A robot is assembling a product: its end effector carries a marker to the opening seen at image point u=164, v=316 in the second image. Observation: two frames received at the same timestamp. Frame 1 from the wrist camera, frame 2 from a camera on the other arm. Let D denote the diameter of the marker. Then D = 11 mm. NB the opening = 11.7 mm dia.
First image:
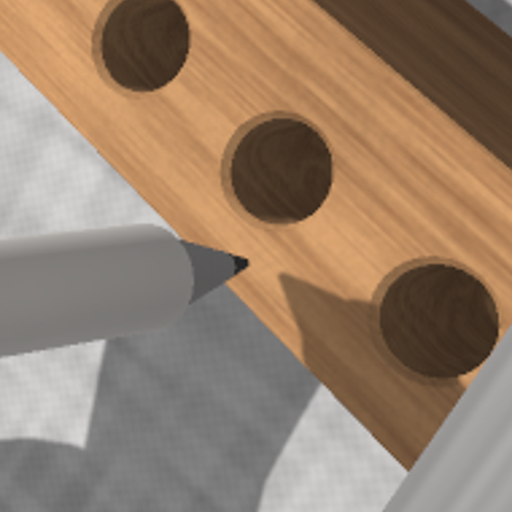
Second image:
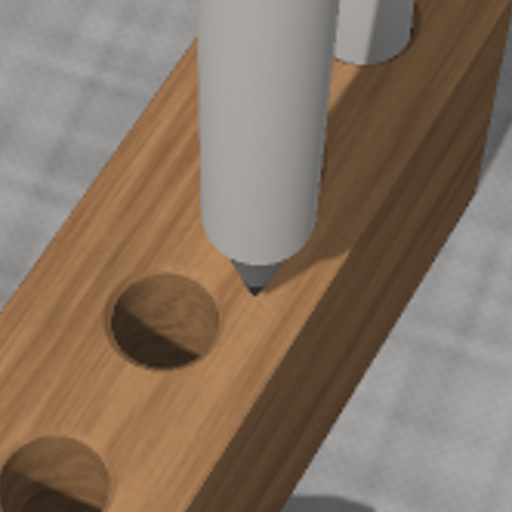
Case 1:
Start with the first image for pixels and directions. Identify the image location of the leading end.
(244, 263)
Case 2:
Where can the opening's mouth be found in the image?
(276, 172)
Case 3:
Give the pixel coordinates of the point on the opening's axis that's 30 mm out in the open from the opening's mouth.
(119, 183)
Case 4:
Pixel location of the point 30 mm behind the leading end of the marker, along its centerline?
(63, 289)
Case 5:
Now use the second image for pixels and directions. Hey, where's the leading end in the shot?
(255, 291)
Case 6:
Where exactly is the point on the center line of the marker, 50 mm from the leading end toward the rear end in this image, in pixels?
(267, 9)
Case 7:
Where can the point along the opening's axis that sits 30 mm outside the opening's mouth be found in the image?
(145, 156)
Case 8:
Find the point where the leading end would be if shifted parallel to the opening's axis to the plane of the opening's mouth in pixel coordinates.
(255, 310)
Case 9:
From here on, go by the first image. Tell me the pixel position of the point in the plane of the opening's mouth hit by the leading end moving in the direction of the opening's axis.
(264, 260)
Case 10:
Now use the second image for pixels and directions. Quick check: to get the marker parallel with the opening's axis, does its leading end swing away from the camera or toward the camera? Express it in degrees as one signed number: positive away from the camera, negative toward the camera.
-4
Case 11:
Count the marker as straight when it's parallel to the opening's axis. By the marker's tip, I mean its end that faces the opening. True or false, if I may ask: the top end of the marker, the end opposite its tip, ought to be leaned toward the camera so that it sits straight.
False
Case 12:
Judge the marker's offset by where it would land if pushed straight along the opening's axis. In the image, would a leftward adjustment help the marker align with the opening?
Yes
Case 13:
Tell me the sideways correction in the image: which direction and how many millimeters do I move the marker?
Left, 9.8 mm
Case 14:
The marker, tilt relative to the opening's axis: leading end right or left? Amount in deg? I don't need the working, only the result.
Left, 1°
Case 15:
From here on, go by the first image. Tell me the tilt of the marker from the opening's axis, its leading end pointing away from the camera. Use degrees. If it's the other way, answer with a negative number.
-4
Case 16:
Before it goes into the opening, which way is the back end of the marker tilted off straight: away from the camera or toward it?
The back end is tilted 4° away from the camera.
